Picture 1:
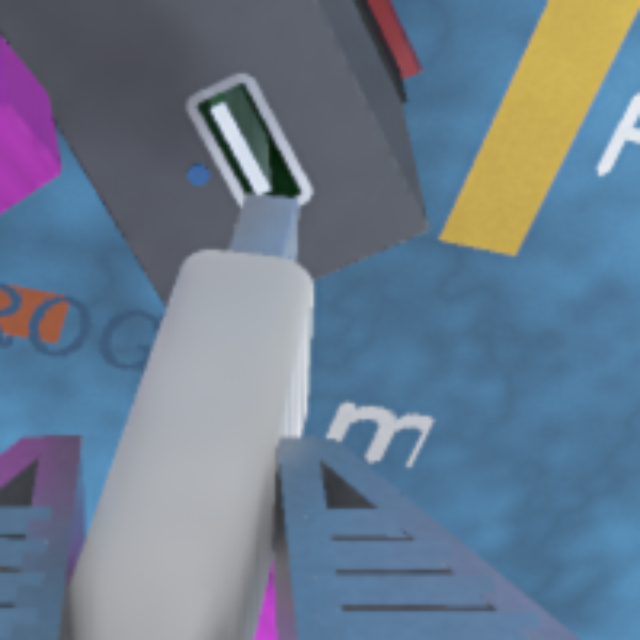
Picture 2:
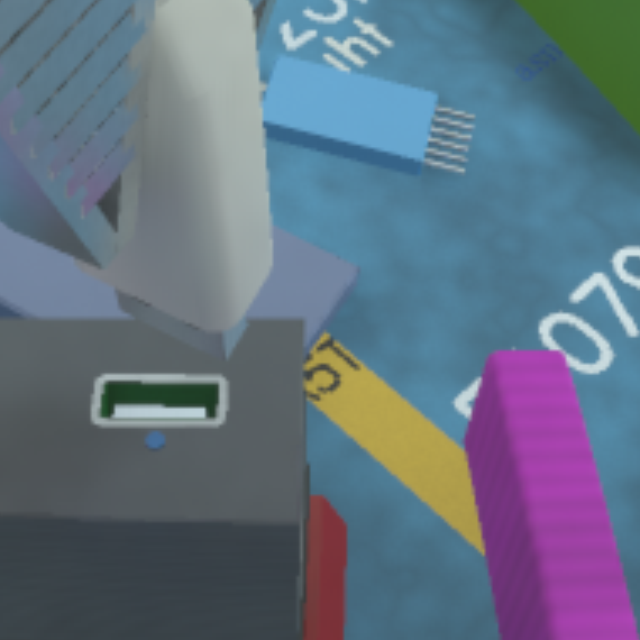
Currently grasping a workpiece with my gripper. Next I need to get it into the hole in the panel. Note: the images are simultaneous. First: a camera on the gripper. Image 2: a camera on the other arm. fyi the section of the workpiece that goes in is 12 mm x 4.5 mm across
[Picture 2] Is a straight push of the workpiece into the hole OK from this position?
No. Tilt the workpiece's tail end 12.0° away from the camera, pivoting on its tip. Roll it 27.7° counterclockwise, as seen from its tail end. Move the workpiece 3.4 mm left and 0.7 mm away from the camera. Then slide it straight in.
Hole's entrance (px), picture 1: x=250, y=149
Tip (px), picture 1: x=270, y=255
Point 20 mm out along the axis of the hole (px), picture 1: x=255, y=258
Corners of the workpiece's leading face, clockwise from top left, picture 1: x=245, y=191, x=299, y=197, x=294, y=315, x=242, y=309
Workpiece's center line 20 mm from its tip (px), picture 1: x=228, y=403
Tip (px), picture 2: x=183, y=318
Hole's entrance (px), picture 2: x=159, y=400
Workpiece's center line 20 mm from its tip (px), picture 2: x=163, y=213
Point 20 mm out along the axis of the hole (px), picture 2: x=142, y=276
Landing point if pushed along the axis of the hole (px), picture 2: x=192, y=401
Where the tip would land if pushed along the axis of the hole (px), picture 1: x=266, y=181

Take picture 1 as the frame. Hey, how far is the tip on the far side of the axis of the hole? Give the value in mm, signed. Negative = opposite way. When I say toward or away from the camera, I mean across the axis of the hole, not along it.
3.2

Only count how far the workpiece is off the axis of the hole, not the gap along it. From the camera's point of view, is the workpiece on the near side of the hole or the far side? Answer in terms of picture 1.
The far side.
